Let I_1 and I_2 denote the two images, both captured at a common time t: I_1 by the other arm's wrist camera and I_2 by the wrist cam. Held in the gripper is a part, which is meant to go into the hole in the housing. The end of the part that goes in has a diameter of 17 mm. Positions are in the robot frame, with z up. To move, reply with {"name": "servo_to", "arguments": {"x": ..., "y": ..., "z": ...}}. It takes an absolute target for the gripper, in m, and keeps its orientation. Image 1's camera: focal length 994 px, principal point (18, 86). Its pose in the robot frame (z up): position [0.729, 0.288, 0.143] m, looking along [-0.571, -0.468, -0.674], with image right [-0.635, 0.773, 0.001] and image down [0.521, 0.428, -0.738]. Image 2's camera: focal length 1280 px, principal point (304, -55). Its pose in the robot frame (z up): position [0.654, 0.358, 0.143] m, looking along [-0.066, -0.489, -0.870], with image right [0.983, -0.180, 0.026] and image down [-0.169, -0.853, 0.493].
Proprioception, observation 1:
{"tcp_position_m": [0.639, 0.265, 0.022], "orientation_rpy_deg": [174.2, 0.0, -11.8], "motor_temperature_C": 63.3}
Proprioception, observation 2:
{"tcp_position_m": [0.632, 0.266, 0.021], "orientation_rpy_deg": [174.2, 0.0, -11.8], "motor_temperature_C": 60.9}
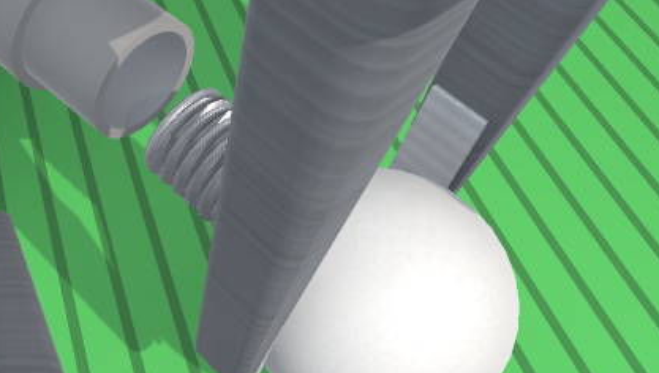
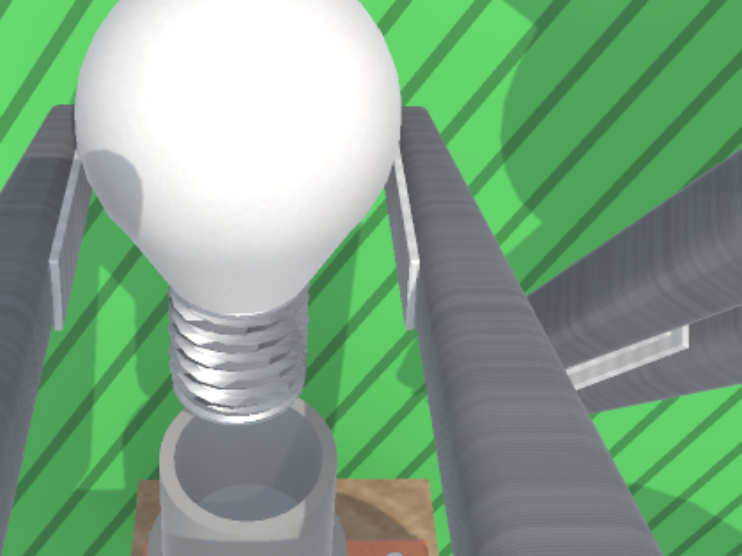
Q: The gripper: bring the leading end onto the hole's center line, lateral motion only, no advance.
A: {"name": "servo_to", "arguments": {"x": 0.633, "y": 0.266, "z": 0.026}}
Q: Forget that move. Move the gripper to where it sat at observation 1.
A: {"name": "servo_to", "arguments": {"x": 0.639, "y": 0.265, "z": 0.022}}
